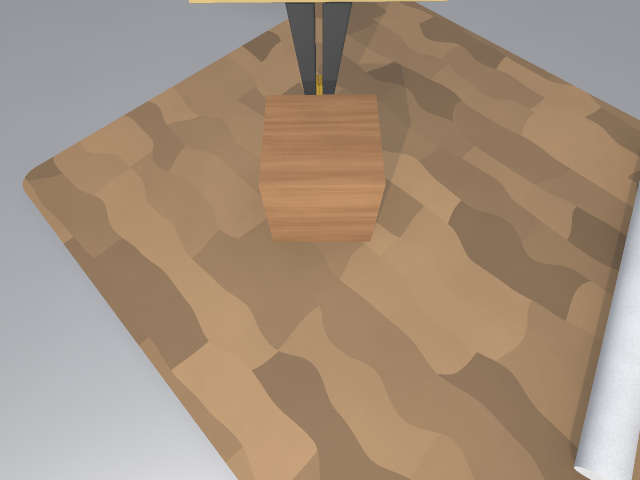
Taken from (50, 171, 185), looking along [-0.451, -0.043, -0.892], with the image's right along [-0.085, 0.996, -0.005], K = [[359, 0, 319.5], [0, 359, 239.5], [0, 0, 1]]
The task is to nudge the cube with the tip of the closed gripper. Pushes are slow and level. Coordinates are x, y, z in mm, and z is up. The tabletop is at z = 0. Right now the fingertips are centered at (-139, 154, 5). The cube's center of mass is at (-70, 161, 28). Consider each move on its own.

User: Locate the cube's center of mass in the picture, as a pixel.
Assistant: (321, 172)

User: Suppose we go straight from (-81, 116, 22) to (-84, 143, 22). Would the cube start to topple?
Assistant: No.

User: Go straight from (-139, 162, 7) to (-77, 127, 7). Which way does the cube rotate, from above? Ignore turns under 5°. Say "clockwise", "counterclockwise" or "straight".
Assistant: counterclockwise

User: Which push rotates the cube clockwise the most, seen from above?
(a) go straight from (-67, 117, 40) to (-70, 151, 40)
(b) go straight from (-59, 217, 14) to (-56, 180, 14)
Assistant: (b)

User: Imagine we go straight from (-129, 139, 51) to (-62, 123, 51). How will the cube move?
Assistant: It slides, and turns counterclockwise by about 40° (seen from above).

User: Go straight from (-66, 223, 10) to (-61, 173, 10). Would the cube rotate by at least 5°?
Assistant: Yes

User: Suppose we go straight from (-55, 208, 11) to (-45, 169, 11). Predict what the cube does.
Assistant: It slides, and turns clockwise by about 35° (seen from above).

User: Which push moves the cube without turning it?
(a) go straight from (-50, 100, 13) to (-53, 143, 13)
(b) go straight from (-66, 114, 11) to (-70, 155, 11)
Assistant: (b)
